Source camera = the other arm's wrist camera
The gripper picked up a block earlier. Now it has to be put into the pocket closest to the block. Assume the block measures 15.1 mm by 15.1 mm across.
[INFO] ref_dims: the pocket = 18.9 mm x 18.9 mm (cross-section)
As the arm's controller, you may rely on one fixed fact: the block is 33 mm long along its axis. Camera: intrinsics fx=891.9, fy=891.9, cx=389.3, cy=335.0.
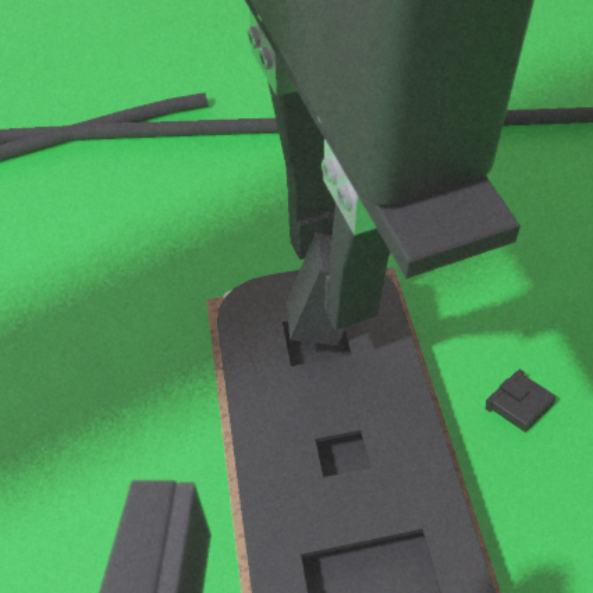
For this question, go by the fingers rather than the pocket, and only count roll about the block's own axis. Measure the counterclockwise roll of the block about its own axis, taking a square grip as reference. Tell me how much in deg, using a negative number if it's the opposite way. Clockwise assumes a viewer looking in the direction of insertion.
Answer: -19

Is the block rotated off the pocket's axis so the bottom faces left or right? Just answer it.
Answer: left

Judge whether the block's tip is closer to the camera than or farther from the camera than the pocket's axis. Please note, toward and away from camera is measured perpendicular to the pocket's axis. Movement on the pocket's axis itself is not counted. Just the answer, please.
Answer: farther

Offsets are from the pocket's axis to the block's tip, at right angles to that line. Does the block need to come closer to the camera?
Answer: Yes.

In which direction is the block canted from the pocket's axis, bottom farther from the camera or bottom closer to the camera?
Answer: farther

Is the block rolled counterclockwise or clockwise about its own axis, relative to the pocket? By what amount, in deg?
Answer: 4 deg clockwise

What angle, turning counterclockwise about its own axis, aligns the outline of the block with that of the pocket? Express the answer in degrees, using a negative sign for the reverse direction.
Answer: 4

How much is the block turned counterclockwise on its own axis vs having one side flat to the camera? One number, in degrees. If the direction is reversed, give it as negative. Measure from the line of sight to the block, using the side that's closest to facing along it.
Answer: 23

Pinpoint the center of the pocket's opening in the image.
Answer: (316, 338)

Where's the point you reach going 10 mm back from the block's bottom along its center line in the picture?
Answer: (320, 304)

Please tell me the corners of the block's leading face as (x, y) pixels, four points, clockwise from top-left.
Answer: (288, 305), (329, 311), (333, 344), (291, 339)

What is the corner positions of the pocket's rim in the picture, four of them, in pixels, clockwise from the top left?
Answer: (282, 321), (340, 311), (352, 355), (290, 366)

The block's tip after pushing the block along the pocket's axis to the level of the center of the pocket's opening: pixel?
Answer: (311, 331)

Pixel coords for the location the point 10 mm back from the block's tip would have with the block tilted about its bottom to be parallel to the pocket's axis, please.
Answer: (308, 302)
